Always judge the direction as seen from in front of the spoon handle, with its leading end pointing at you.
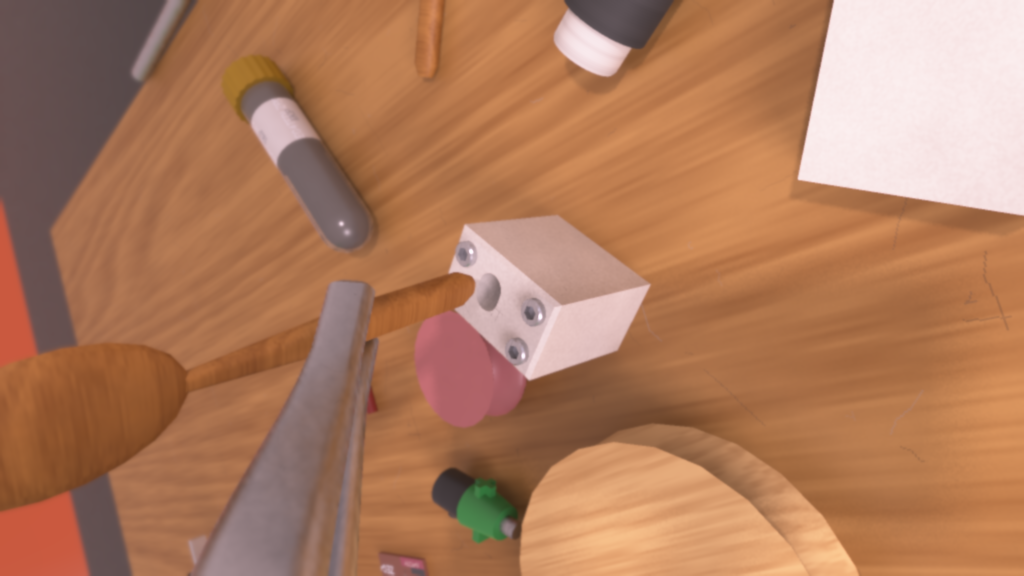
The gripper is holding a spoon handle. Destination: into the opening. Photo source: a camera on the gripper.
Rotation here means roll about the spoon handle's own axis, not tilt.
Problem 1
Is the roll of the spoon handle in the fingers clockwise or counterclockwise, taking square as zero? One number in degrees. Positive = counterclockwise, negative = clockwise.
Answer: -10

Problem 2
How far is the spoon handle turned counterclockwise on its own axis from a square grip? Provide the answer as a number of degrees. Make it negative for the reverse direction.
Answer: -10
